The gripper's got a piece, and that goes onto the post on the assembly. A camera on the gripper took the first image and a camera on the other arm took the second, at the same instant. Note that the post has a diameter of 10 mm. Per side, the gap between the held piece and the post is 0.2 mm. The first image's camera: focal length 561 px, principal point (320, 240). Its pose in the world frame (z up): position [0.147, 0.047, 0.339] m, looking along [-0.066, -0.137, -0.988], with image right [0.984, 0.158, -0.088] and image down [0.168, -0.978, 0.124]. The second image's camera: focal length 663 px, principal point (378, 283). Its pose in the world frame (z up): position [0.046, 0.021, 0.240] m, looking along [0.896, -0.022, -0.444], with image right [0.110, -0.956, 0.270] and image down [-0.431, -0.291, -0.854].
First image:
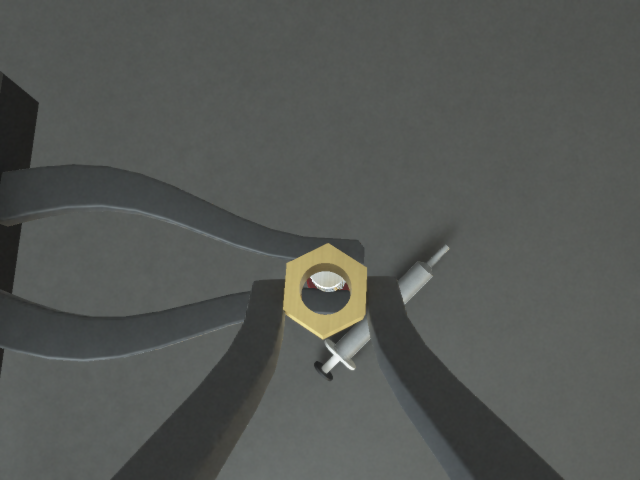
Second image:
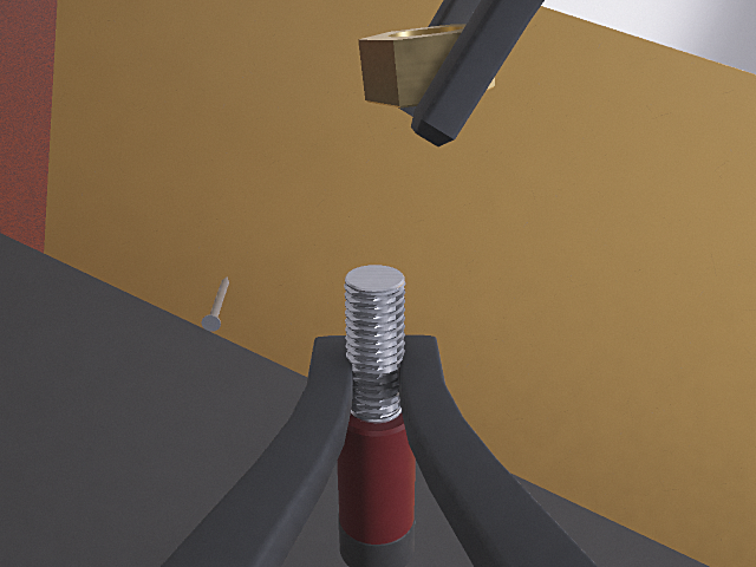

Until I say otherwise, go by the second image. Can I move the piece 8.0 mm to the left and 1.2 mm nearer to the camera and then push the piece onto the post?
No. Tilt the piece's back end 6° to the right, pivoting on its leading end. Then make that move, and push it straight on.
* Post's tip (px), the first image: (327, 270)
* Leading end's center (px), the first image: (325, 295)
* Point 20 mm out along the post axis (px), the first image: (325, 261)
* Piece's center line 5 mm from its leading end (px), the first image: (325, 291)
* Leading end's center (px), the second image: (430, 95)
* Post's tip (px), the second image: (374, 276)
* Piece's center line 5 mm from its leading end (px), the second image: (427, 58)
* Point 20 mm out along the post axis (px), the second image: (373, 152)
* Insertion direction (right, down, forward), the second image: [0.01, 0.90, 0.43]
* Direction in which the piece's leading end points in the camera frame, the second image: [0.11, 0.90, 0.41]
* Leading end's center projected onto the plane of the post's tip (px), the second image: (425, 274)
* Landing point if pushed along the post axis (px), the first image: (328, 301)
